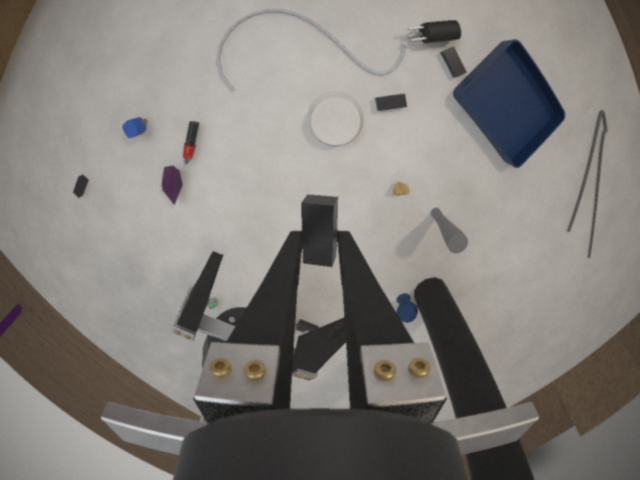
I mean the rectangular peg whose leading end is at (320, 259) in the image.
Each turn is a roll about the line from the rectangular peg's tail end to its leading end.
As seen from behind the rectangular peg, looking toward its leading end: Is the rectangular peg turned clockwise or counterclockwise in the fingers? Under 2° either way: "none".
clockwise
